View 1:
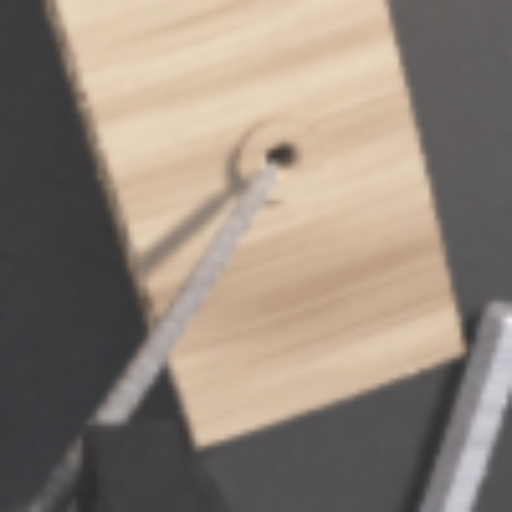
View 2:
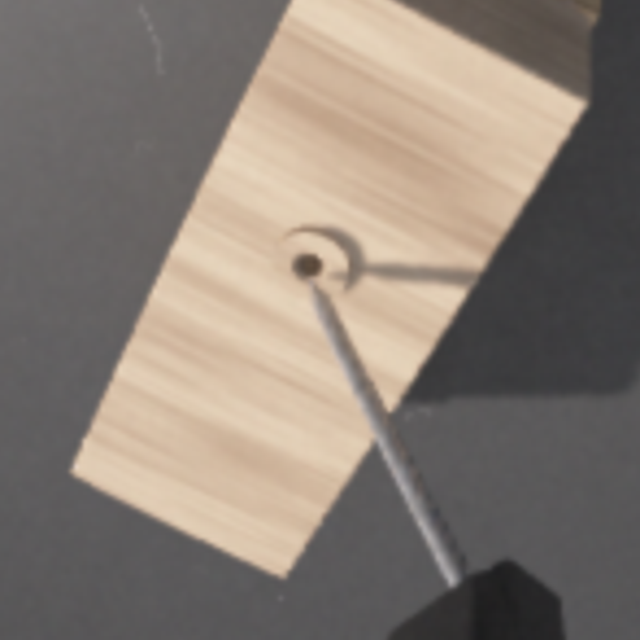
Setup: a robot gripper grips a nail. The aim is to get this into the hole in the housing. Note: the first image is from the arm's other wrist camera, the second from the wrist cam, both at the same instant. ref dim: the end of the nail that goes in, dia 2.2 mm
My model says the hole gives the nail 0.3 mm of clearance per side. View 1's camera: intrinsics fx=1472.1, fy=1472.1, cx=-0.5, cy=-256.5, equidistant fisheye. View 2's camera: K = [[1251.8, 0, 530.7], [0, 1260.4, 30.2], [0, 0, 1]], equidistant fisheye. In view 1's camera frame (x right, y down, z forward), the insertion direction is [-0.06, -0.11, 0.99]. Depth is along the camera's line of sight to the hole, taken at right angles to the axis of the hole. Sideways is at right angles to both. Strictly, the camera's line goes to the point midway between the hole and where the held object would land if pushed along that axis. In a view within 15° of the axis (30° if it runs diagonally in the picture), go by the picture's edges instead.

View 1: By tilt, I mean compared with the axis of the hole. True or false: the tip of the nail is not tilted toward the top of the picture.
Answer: False

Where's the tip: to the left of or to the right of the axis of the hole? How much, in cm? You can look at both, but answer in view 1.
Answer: 0.09 cm left

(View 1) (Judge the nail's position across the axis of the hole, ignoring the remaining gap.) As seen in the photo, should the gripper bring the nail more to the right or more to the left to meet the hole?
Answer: It should bring it more to the right.
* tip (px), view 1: [275, 162]
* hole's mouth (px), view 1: [281, 160]
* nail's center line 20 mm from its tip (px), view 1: [200, 281]
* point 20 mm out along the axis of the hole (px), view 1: [337, 250]
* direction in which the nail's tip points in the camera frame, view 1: [0.46, -0.27, 0.84]
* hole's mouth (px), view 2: [310, 267]
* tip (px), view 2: [311, 281]
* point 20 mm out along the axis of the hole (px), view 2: [266, 379]
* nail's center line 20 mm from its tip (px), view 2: [381, 424]
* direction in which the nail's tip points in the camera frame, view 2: [-0.44, -0.53, 0.72]
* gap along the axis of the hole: 0.12 cm
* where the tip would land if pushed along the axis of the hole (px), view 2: [313, 275]
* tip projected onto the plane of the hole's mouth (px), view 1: [272, 157]
